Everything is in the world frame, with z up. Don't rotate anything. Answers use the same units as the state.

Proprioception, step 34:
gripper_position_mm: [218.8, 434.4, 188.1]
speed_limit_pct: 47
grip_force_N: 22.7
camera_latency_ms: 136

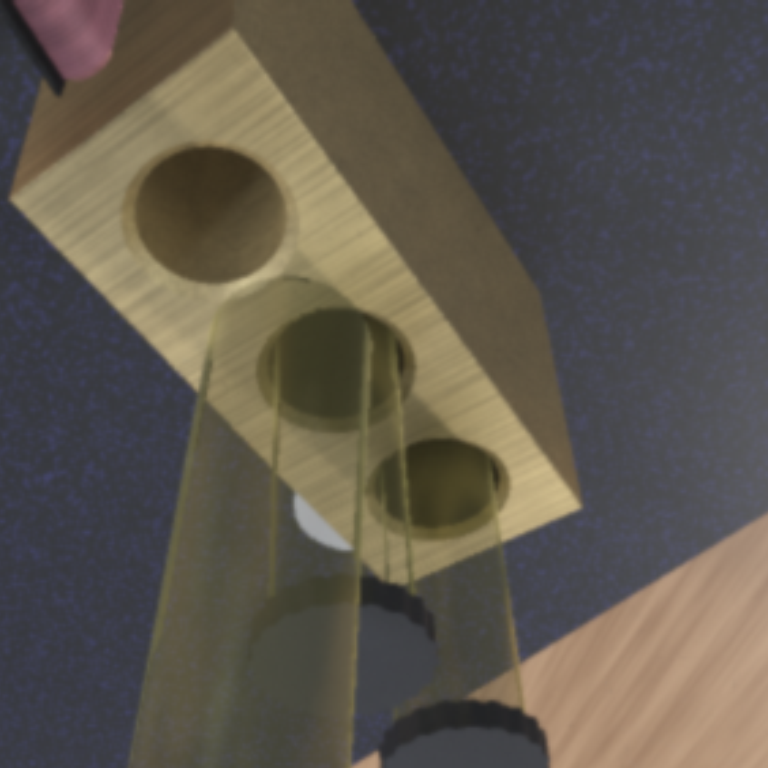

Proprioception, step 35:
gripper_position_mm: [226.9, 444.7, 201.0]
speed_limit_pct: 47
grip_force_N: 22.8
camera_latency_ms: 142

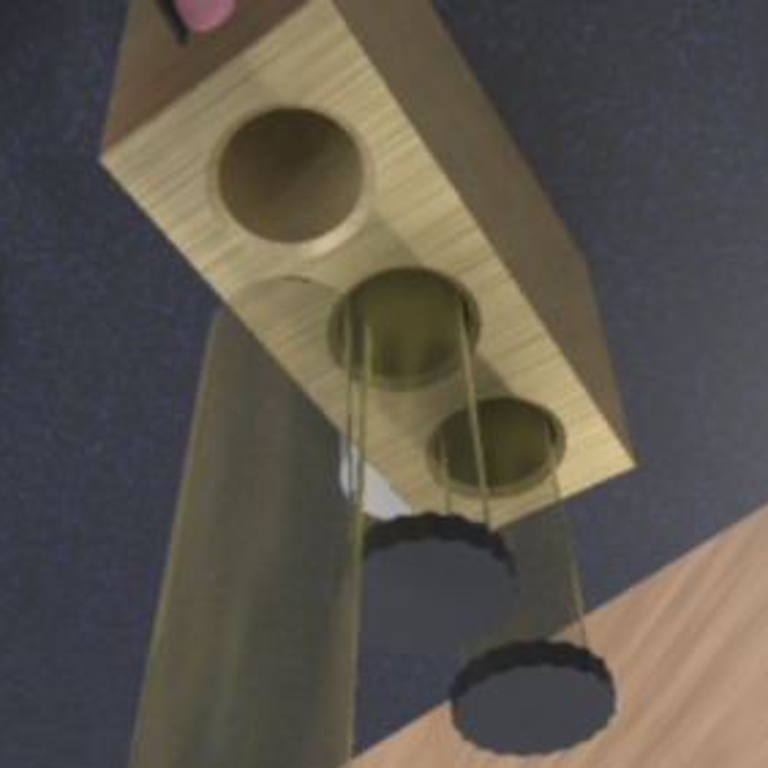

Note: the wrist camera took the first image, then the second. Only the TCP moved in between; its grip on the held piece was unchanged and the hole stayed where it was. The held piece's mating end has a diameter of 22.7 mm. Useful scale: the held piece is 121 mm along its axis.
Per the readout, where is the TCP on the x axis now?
226.9 mm
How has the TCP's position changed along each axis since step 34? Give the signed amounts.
[8.1, 10.3, 12.9]
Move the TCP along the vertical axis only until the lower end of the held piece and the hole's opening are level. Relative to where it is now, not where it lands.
[0.0, 0.0, -51.2]
